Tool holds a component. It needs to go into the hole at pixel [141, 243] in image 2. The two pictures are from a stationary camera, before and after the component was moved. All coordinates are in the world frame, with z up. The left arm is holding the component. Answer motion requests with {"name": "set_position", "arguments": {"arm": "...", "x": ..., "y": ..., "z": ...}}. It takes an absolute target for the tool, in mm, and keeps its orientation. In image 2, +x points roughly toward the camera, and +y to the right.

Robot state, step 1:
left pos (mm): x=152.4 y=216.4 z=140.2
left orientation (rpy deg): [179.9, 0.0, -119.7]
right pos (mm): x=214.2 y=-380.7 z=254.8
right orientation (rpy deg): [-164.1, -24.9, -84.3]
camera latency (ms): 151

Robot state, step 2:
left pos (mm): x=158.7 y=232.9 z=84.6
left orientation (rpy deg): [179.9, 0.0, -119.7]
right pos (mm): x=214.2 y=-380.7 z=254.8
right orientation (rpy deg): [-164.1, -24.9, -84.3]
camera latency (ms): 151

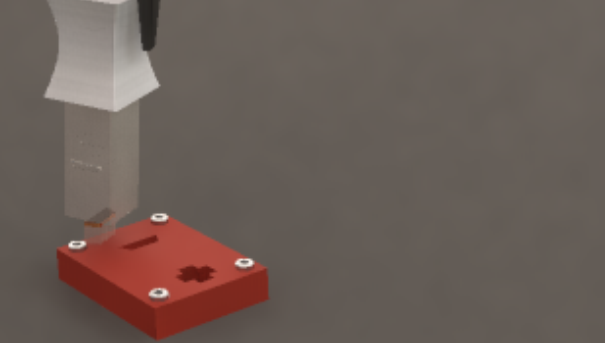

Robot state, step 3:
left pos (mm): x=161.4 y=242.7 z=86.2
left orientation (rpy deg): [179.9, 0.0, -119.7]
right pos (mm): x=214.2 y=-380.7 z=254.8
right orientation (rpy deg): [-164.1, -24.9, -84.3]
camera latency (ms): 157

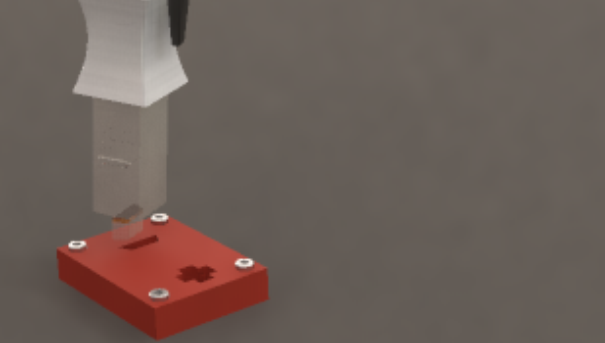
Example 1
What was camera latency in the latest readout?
157 ms
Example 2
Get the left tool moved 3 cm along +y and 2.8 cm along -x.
{"name": "set_position", "arguments": {"arm": "left", "x": 133.4, "y": 272.7, "z": 86.2}}
